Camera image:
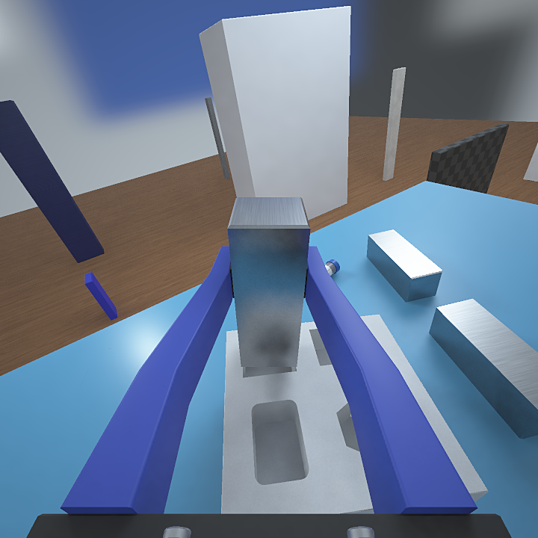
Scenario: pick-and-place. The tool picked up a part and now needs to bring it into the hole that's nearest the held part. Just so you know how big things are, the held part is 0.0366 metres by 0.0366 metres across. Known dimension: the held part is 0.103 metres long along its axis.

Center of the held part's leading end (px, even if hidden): x=268, y=345
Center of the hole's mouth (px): x=267, y=352
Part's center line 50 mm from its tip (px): x=268, y=291
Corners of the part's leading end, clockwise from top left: x=246, y=327, x=291, y=327, x=294, y=366, x=243, y=366
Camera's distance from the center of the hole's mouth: 20.8 cm
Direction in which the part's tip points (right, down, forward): [0.00, 0.82, 0.58]
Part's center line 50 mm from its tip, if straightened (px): x=265, y=291
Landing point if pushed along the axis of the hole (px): x=269, y=353
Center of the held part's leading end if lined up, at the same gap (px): x=266, y=343
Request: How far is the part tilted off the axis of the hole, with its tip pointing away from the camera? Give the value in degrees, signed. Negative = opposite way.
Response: 0
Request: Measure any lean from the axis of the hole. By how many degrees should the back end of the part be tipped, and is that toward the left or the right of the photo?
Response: 3°, toward the left.
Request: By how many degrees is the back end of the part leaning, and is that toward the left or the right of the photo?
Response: 3°, toward the right.
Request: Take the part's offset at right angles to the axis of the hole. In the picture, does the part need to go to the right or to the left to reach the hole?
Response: It needs to go to the left.
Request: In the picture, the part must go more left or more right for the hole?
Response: More left
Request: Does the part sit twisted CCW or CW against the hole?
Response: It sits twisted 6° CW.
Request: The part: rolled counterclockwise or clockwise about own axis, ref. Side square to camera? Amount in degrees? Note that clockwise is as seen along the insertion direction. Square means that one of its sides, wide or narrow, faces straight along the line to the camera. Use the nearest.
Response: 0°
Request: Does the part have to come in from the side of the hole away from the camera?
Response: No
